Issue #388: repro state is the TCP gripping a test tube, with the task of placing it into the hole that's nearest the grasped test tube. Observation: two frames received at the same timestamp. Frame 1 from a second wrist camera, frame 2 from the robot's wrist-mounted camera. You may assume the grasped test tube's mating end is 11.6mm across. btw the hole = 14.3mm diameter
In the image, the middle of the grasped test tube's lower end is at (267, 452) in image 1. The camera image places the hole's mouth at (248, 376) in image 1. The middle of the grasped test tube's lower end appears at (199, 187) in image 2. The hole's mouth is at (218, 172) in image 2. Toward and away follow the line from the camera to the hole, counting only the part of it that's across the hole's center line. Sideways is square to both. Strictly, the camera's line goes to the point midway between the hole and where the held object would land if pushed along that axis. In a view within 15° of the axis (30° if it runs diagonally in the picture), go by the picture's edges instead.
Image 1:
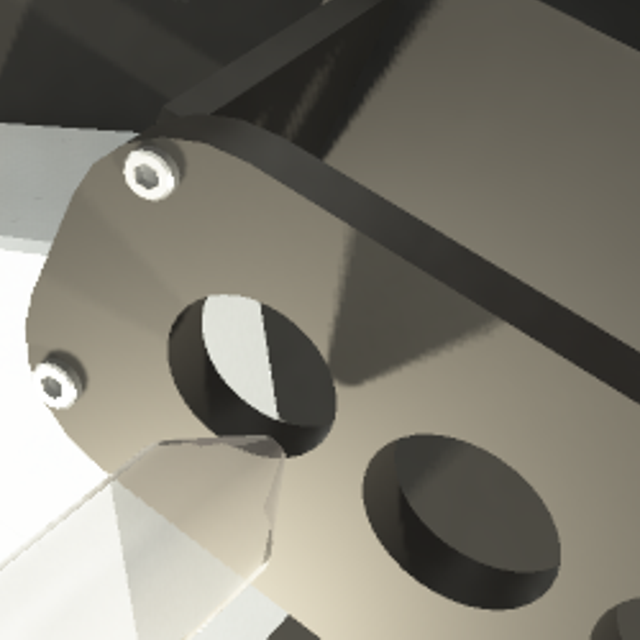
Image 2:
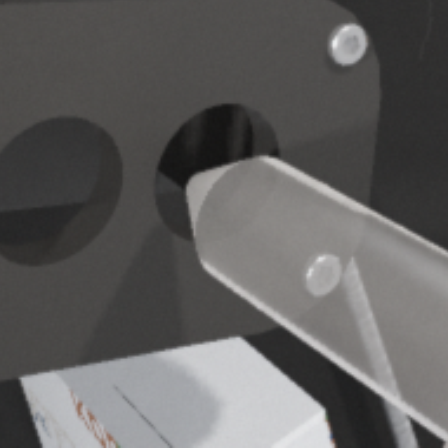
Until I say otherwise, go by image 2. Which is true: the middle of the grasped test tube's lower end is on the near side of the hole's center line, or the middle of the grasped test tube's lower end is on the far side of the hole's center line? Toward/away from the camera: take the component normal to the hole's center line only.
Near side
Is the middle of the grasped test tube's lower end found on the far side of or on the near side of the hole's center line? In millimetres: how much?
4.5 mm to the near side
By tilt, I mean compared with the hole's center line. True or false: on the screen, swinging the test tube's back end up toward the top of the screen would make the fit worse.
True
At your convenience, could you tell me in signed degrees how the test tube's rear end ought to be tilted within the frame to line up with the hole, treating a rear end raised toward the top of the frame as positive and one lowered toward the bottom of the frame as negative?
-2°
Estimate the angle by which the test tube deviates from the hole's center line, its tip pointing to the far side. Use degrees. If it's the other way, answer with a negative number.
-1
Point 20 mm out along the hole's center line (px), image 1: (121, 488)
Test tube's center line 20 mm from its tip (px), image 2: (303, 252)
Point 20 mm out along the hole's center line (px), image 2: (313, 236)
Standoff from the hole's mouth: 5.7 mm
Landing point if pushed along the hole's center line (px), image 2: (175, 170)
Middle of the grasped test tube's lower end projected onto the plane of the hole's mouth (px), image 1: (300, 421)
